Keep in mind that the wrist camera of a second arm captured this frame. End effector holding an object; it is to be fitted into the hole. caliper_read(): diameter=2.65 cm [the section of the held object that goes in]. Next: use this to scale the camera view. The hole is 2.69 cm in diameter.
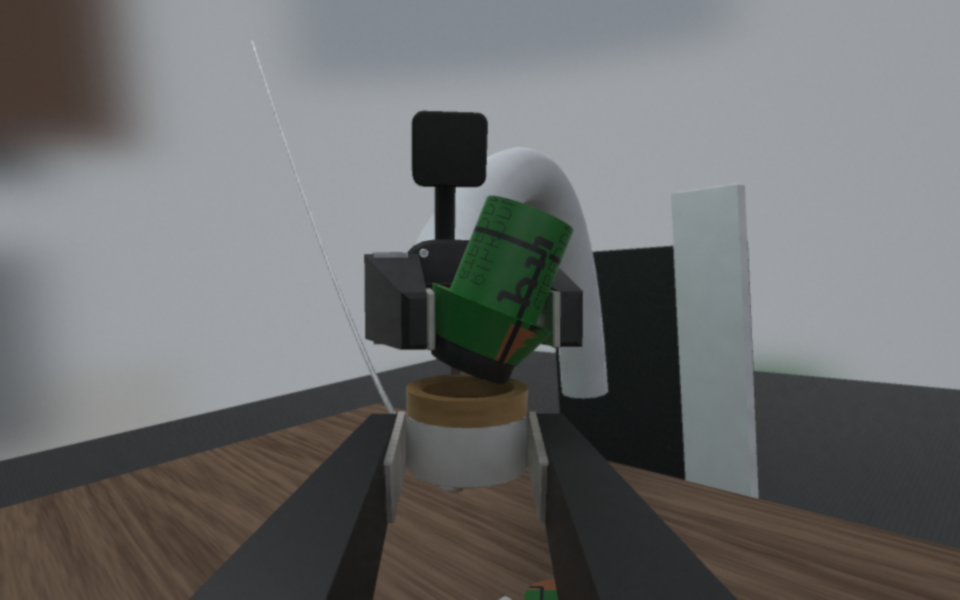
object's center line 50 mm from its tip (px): (528, 218)
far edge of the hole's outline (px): (467, 377)
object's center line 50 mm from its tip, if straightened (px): (468, 206)
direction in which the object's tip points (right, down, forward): [-0.37, 0.93, 0.01]
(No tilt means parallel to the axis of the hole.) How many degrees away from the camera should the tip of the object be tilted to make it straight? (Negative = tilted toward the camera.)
2.0°
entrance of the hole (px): (467, 386)
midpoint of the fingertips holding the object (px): (494, 320)
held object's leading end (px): (468, 367)
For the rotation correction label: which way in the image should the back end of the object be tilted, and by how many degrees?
Left, 21.9°
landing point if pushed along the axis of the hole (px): (468, 382)
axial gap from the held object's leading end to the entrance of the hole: 4.8 mm
